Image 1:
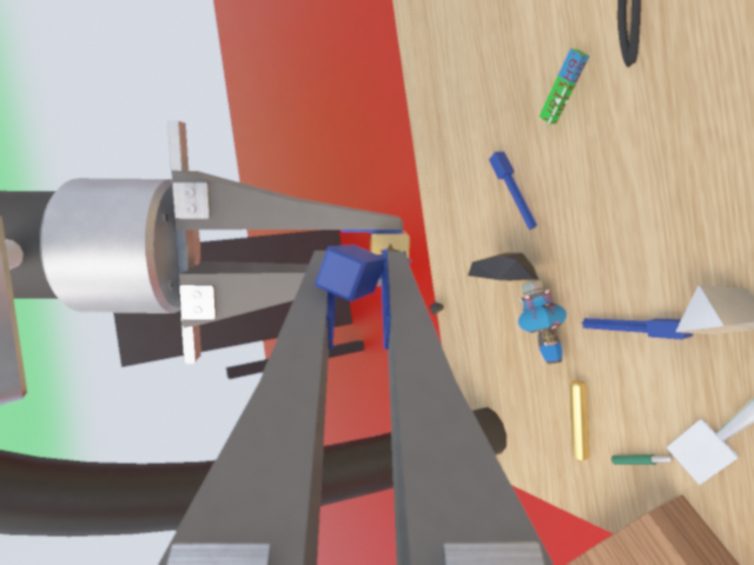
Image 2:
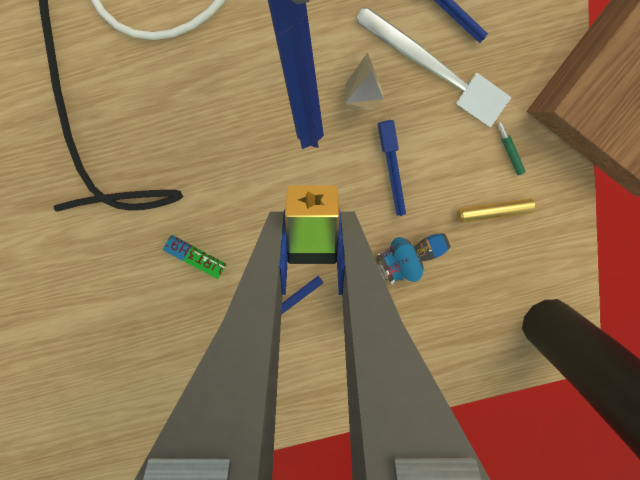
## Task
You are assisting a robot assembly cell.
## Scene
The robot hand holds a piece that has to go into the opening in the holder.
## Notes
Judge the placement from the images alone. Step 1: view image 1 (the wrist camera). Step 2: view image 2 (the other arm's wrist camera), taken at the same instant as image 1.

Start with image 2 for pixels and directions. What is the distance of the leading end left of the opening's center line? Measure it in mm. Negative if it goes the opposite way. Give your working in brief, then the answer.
Leading end at [310, 140], opening at [312, 199]
Gap along the axis ≈ 22.4 mm
Pushed straight in, it lands at [310, 193]
Its miss has a component of 1.6 px left
Scale that way ≈ 2.66 px/mm
Offset = 1.6 / 2.66 = 0.6 mm
So: +0.6

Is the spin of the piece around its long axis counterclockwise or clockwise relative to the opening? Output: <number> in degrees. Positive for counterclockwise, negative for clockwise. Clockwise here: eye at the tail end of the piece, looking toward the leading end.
-20

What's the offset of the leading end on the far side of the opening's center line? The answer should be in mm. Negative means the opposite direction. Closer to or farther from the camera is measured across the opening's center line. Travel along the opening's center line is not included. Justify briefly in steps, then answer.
Leading end at [310, 140], opening at [312, 199]
Gap along the axis ≈ 22.4 mm
Pushed straight in, it lands at [310, 193]
Its miss has a component of 6.8 px away from the camera
Scale that way ≈ 1.62 px/mm
Offset = 6.8 / 1.62 = 4.2 mm
So: +4.2

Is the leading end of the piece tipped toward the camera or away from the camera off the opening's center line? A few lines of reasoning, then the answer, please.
If it were straight, the piece would be seen about 60° from end-on
It's seen about 44° from end-on
Its tail end leans 60 - 44 = 16° toward the camera, so its leading end points away from the camera
So: Away
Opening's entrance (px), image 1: [390, 254]
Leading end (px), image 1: [402, 260]
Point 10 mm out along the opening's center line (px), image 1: [391, 257]
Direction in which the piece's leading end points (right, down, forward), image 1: [0.28, -0.08, 0.96]
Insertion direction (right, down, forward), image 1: [-0.02, -0.21, 0.98]
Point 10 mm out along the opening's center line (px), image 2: [312, 177]
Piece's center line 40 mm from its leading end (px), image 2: [291, 32]
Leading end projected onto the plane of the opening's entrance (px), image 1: [398, 252]
